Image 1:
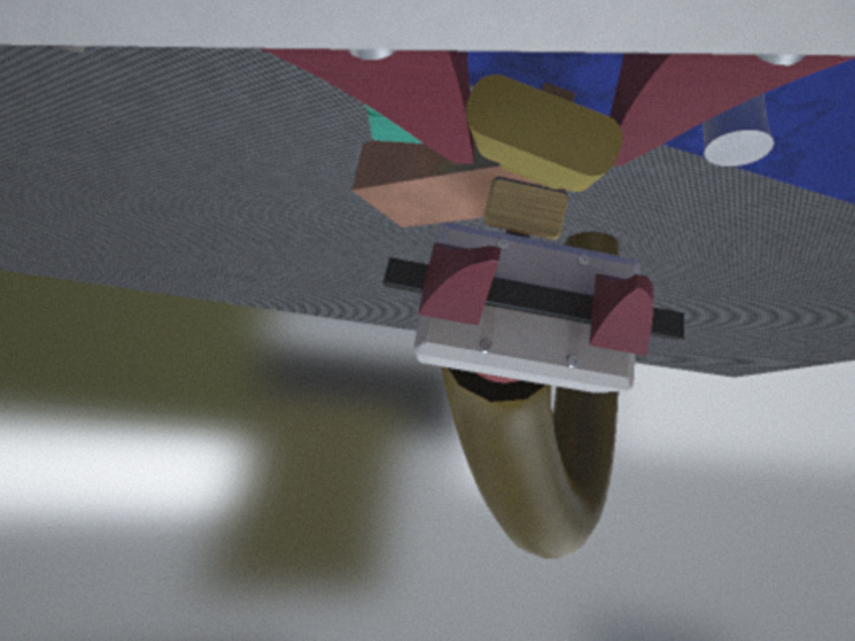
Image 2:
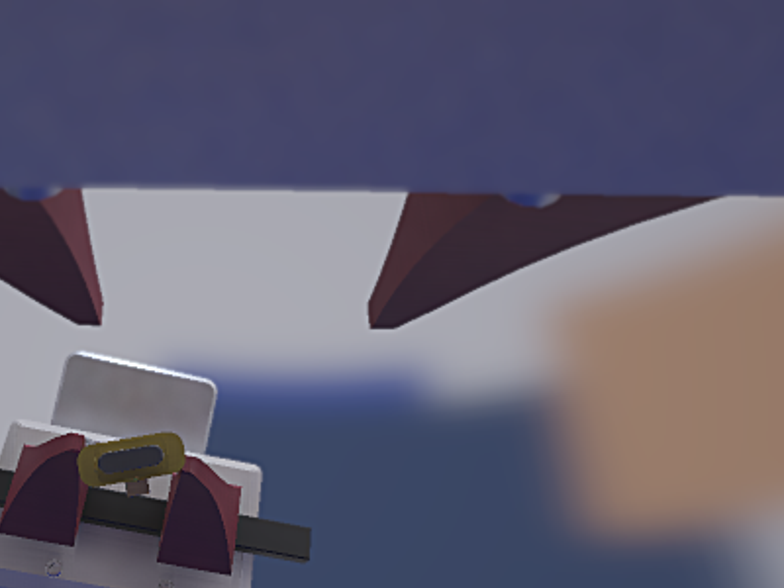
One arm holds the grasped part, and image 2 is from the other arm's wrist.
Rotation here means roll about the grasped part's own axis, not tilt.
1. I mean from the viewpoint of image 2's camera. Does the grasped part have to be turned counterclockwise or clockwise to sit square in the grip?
Clockwise
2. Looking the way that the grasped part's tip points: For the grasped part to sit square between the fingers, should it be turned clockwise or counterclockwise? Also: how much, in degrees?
21 degrees counterclockwise
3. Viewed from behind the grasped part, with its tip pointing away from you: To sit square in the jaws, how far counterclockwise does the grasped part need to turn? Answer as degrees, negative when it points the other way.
21
